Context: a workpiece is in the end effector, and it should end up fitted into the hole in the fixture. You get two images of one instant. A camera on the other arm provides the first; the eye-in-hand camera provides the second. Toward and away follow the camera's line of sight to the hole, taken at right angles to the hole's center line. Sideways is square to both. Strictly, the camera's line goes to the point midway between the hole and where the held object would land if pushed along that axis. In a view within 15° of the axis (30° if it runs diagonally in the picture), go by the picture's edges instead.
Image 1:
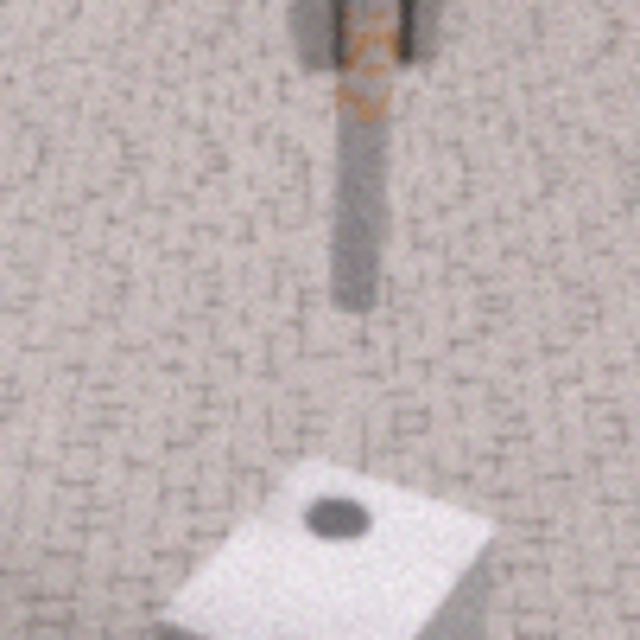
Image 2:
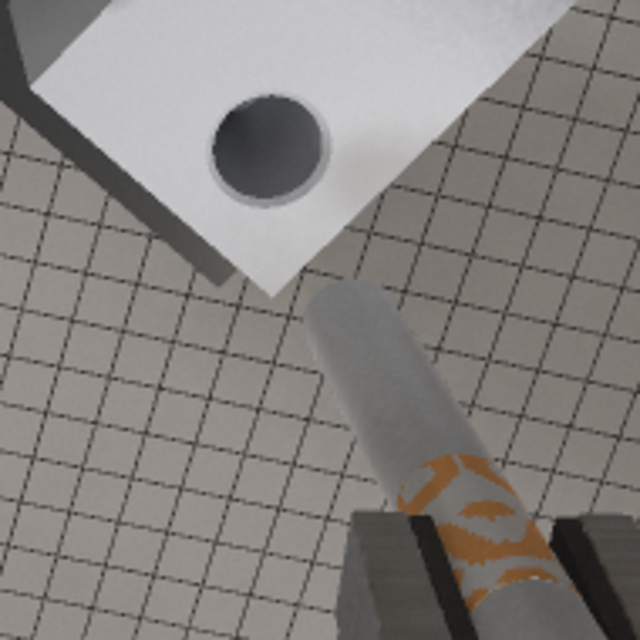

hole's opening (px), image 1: x=338, y=516
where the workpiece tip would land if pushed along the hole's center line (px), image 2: x=259, y=160
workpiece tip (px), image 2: x=347, y=317
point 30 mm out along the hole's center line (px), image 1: x=346, y=373
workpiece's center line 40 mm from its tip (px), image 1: x=365, y=74
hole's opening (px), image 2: x=269, y=149
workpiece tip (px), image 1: x=353, y=301
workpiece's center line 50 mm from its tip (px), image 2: x=518, y=620
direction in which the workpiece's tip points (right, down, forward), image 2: [0.00, -0.31, 0.95]
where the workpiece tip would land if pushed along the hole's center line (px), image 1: x=342, y=511
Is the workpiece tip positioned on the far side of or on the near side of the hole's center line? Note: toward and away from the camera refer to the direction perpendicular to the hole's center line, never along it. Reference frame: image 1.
far side
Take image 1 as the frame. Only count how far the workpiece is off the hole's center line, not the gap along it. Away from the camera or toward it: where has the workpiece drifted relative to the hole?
Away from it
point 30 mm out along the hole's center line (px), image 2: x=328, y=250
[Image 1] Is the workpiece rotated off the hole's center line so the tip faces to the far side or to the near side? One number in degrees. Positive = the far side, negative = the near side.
0
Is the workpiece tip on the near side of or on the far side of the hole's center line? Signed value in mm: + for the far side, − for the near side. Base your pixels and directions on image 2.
0.5
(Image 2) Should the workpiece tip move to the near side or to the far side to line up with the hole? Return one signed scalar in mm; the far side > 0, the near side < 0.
-0.5
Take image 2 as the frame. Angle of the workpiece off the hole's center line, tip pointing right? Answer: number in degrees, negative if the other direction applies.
0
